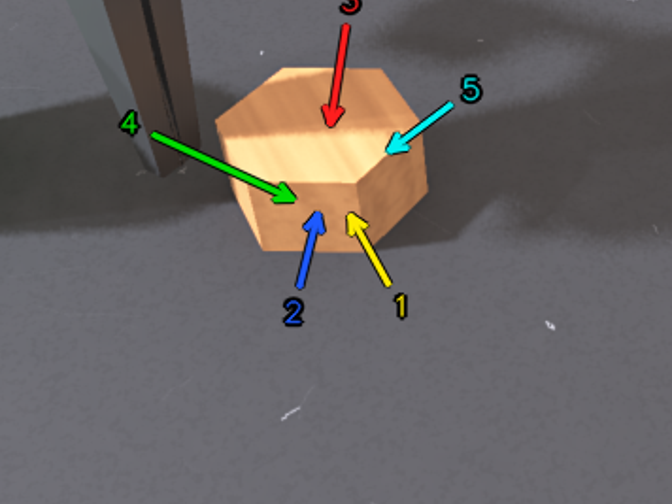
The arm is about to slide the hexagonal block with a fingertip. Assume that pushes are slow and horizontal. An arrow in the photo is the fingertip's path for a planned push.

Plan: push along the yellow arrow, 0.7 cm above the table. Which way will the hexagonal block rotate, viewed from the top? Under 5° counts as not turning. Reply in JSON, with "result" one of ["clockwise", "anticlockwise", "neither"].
{"result": "neither"}
